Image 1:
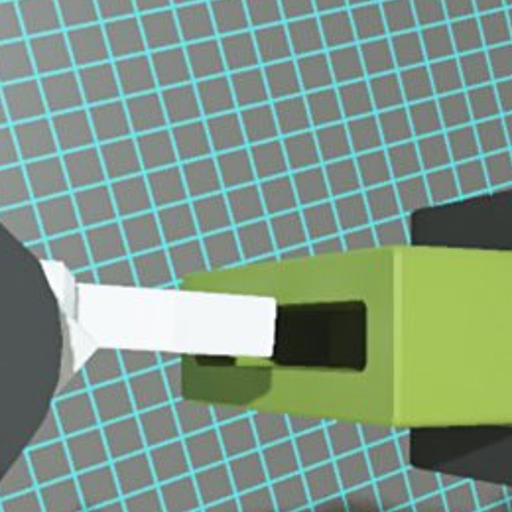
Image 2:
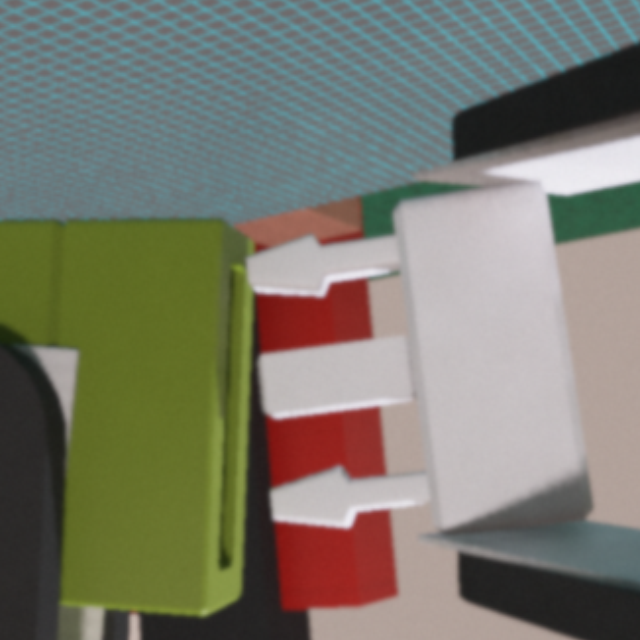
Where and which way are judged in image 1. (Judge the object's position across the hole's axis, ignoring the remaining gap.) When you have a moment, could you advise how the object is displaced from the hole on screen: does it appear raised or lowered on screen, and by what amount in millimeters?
Raised, 1 mm

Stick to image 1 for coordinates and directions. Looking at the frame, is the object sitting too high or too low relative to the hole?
Too high

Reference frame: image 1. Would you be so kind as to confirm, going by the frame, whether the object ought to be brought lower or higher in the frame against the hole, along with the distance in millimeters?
Lower, 1 mm

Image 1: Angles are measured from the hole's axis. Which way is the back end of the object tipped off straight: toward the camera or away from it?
The back end is tipped away from the camera.

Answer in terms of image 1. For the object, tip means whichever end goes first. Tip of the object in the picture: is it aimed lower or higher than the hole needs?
lower

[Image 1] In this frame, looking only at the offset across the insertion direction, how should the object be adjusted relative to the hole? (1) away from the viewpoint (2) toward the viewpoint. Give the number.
2

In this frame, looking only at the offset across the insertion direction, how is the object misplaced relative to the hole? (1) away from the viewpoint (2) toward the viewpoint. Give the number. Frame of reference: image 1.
1
